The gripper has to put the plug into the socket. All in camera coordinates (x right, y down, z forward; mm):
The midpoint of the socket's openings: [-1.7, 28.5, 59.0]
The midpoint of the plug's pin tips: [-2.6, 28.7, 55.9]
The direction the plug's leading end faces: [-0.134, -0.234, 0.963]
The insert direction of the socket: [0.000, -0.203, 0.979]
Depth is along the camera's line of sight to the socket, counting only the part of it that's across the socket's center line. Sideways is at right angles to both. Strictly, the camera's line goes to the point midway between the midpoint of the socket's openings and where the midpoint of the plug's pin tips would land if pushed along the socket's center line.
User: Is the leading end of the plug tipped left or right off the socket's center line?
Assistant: left
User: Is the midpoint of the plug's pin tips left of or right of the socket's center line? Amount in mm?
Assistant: left, 0.9 mm
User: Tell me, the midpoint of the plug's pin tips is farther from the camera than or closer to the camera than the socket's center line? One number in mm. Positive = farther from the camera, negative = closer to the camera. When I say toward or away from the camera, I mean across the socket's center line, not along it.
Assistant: -0.3
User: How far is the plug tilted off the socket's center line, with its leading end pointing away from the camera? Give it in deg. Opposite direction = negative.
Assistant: -2
